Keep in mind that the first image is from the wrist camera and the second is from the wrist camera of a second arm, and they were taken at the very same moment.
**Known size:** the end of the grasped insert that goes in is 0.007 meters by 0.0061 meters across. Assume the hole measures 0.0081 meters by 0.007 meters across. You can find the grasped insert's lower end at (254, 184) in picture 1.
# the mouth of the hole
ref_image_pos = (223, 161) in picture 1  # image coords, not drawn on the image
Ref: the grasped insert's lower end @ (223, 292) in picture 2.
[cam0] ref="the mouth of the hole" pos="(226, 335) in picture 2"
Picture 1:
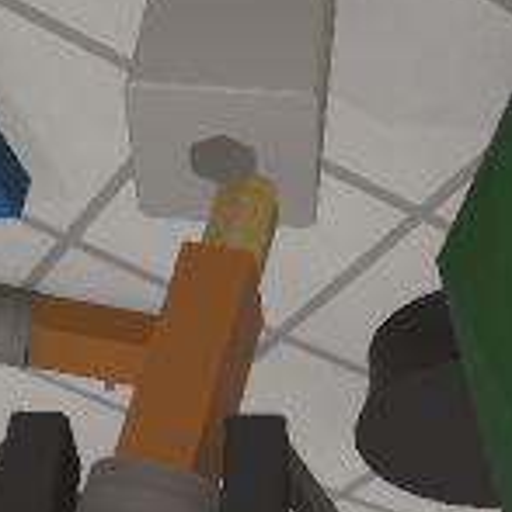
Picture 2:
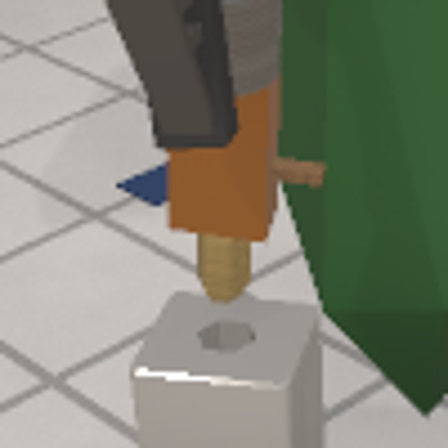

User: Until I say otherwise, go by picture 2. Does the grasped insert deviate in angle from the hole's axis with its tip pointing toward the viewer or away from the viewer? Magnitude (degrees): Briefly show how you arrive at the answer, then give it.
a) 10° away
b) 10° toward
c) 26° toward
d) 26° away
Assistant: If it were straight, the grasped insert would be seen about 59° from end-on
It's seen about 49° from end-on
Its tail end leans 59 - 49 = 10° toward the viewer, so its tip points away from the viewer
So: a
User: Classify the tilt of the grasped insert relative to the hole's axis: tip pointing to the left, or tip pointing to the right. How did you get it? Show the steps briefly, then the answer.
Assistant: Tip at (223, 292)
30 mm back along its center line: (223, 100)
If it were straight, that would be at (209, 81)
The difference has a component of 12.5 px to the right
At about 8.35 px/mm, that's 12.5 / 8.35 = 1.5 mm
Its tail end leans asin(1.5 / 30) = 3° that way, so its tip points to the left
So: Left
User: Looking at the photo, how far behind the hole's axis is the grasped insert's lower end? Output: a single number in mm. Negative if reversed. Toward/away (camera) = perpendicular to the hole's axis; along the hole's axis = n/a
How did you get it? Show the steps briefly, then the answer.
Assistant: Picture 2: tip at (223, 292), hole at (226, 335)
Picture 1: tip at (254, 184), hole at (223, 161)
Let g be the gap along the axis, d the offset away from picture 2's camera, and s the offset to the right in picture 2
s ≈ 0.0 mm
In picture 2 it looks 5.6 mm out along the axis: 0.84 g + 0.54 d = 5.6
In picture 1 it looks 3.5 mm across the axis (right is positive): 0.9 d + 0.44 s = 3.5
Solving: g = 4.2 mm, d = 3.9 mm
So: 3.9
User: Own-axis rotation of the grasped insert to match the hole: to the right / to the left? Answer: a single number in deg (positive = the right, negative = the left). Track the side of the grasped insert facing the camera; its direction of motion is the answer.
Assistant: -2
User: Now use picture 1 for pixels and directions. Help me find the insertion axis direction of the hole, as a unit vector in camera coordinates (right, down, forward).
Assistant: [0.04, -0.65, 0.76]
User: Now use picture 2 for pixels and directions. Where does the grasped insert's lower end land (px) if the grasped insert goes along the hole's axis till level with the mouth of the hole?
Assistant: (225, 319)
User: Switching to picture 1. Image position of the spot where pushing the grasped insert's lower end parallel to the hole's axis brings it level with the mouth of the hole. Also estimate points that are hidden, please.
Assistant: (258, 155)
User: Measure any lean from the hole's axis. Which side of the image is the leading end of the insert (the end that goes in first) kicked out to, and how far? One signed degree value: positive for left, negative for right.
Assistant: -7°
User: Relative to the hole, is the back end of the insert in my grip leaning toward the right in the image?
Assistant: No
